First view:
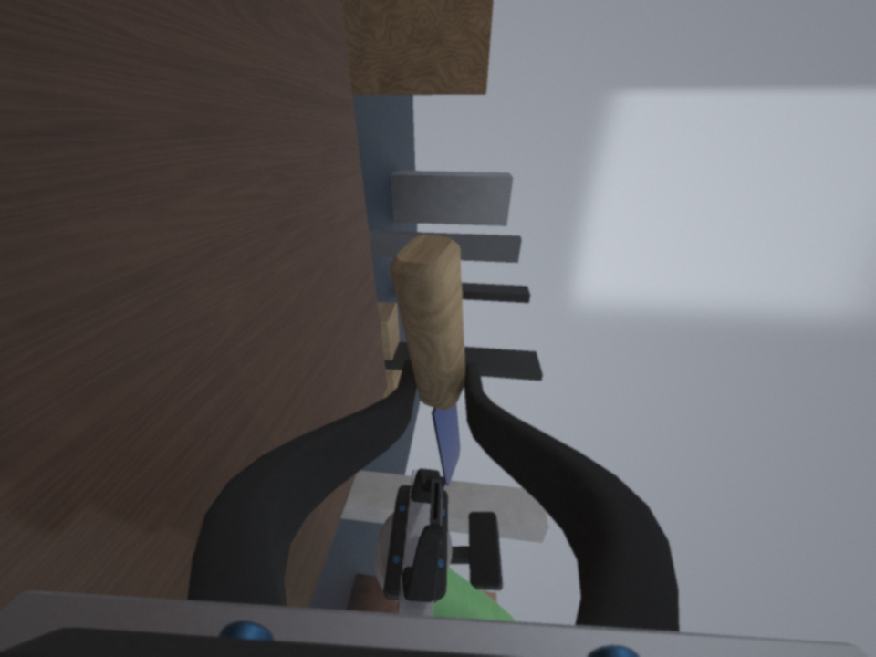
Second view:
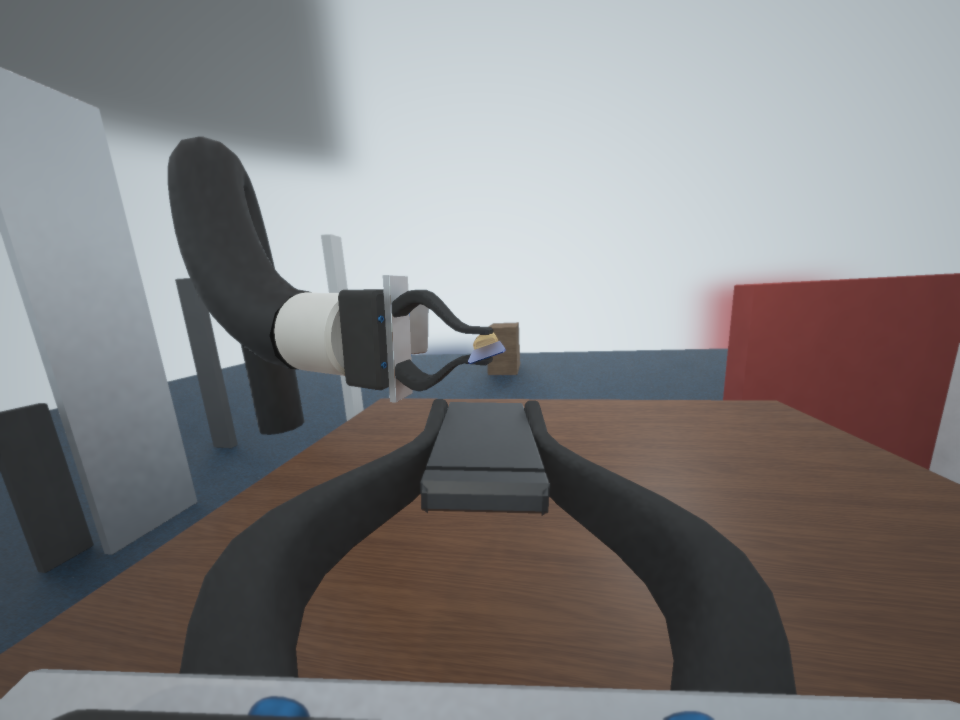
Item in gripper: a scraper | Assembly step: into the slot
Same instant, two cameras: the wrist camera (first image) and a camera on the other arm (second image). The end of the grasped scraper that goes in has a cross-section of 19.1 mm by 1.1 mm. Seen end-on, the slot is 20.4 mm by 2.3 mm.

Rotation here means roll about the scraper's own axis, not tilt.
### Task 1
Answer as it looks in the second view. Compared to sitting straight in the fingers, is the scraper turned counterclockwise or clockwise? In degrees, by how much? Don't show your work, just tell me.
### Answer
counterclockwise, 20 degrees
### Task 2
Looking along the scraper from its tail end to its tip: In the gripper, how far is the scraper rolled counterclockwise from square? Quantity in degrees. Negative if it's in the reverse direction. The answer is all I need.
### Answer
-20
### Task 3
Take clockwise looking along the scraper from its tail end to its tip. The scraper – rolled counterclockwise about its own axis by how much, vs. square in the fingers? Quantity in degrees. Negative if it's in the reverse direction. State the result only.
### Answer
-20
